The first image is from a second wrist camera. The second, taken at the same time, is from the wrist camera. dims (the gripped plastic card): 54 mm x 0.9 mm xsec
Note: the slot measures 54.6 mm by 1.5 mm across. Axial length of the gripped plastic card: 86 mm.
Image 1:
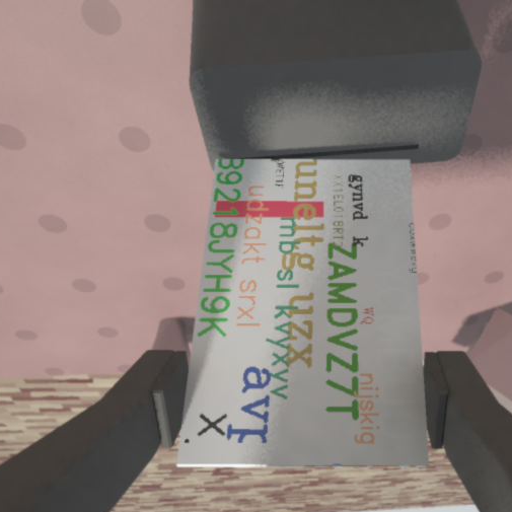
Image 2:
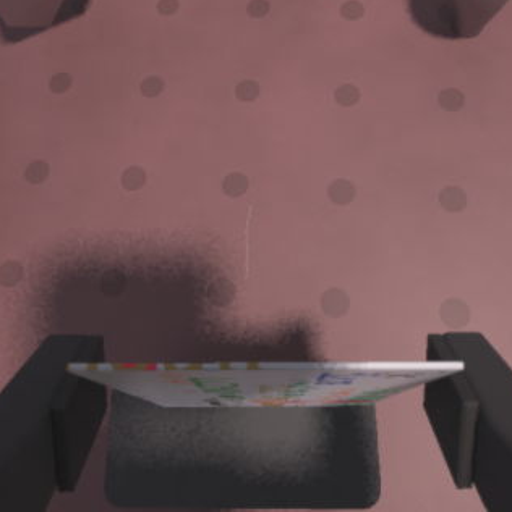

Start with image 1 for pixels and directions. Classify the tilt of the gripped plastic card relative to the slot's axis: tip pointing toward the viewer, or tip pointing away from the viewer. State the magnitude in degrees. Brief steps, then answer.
Tip at [312, 160]
50 mm back along its center line: [307, 318]
If it were straight, that would be at [330, 307]
The difference has a component of 10.0 px away from the viewer
At about 2.39 px/mm, that's 10.0 / 2.39 = 4.2 mm
Its tail end leans asin(4.2 / 50) = 5° that way, so its tip points toward the viewer
Answer: toward, 5°
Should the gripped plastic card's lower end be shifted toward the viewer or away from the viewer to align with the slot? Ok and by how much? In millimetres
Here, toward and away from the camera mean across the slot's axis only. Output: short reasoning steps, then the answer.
Tip at [312, 160], slot at [325, 153]
Gap along the axis ≈ 5.4 mm
Pushed straight in, it lands at [311, 146]
Its miss has a component of 8.8 px toward the viewer
Scale that way ≈ 2.91 px/mm
Offset = 8.8 / 2.91 = 3.0 mm
Answer: away, 3.0 mm
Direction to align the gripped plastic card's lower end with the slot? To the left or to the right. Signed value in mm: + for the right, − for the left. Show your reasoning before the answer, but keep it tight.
Tip at [312, 160], slot at [325, 153]
Gap along the axis ≈ 5.4 mm
Pushed straight in, it lands at [311, 146]
Its miss has a component of 12.8 px to the left
Scale that way ≈ 3.49 px/mm
Offset = 12.8 / 3.49 = 3.7 mm
Answer: +3.7
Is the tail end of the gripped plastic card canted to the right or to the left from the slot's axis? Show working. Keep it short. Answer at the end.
Tip at [312, 160]
50 mm back along its center line: [307, 318]
If it were straight, that would be at [330, 307]
The difference has a component of 24.6 px to the left
At about 4.21 px/mm, that's 24.6 / 4.21 = 5.8 mm
Its tail end leans asin(5.8 / 50) = 7° that way, so its tip points to the right
Answer: left
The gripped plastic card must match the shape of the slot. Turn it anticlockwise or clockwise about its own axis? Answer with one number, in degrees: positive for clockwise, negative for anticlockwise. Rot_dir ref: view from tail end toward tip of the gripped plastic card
0
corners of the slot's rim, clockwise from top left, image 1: [232, 158], [416, 144], [415, 149], [233, 163]
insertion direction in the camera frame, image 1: [-0.11, -0.87, 0.48]
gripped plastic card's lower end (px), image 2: [265, 404]
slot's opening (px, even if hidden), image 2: [254, 392]
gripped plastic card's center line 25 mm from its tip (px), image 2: [265, 397]
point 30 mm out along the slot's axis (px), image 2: [237, 395]
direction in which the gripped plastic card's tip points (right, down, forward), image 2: [-0.01, 0.46, 0.89]
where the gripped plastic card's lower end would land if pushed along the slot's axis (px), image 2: [268, 403]
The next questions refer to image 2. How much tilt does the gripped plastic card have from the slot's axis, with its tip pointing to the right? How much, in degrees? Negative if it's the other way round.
-6
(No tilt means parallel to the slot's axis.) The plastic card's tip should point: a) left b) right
b
